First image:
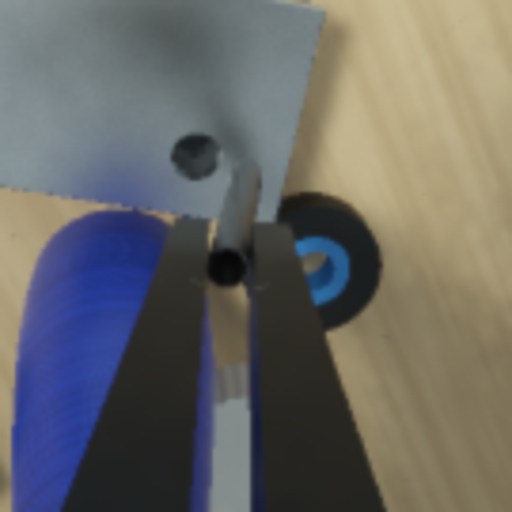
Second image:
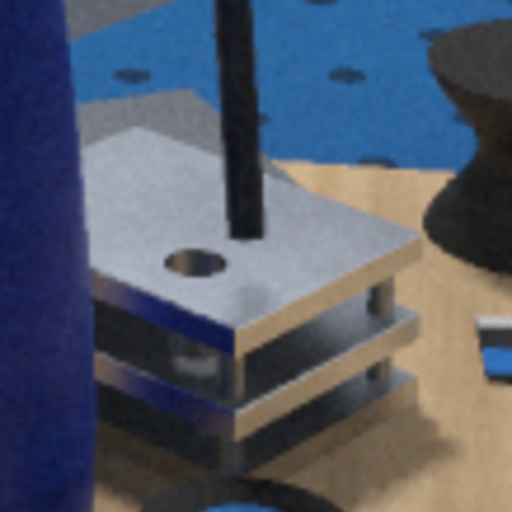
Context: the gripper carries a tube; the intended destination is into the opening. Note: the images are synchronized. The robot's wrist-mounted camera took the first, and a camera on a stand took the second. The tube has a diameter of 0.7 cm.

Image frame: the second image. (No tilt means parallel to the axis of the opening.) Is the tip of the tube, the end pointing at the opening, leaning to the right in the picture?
Yes
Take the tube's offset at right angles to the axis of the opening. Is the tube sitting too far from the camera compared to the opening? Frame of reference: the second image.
No
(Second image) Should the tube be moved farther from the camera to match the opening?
Yes
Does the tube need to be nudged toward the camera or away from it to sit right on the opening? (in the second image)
Away from it
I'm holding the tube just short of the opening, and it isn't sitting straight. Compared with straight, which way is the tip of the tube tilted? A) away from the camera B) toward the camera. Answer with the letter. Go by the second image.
B
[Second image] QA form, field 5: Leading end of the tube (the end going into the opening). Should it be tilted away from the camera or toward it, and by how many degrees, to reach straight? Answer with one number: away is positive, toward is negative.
11.3°
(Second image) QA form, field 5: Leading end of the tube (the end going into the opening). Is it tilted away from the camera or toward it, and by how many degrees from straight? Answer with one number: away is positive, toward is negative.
-11.3°
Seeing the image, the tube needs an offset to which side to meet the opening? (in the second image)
The left
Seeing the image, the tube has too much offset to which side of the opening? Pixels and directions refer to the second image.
The right
